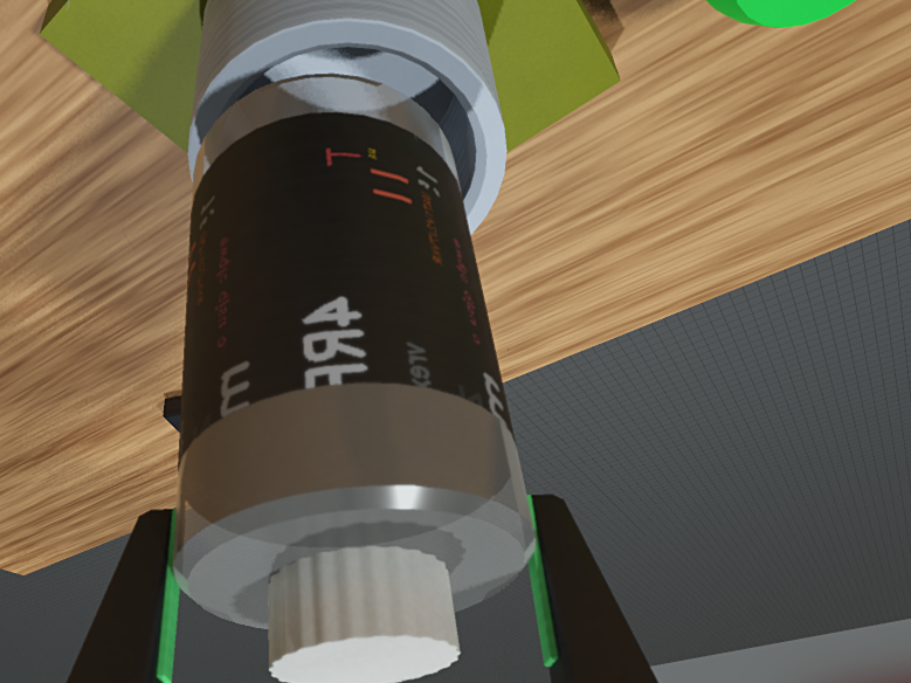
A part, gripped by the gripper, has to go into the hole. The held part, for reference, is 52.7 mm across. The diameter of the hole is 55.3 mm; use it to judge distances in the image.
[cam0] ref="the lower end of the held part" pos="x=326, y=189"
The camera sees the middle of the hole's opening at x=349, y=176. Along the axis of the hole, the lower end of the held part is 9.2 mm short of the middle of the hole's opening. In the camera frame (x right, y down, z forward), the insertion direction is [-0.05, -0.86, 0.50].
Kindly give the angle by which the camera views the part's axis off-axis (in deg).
40.2°
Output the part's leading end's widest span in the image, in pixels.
240 px
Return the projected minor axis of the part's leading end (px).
195 px
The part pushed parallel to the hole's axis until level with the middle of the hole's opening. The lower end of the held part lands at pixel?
x=325, y=159
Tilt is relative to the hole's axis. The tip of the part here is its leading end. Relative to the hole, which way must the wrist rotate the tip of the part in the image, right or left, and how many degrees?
Right, 2.5 degrees
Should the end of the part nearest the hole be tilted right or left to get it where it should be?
right
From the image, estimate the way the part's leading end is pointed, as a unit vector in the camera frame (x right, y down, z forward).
[-0.09, -0.86, 0.50]
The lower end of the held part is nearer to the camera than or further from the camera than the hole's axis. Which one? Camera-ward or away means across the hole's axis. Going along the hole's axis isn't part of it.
nearer
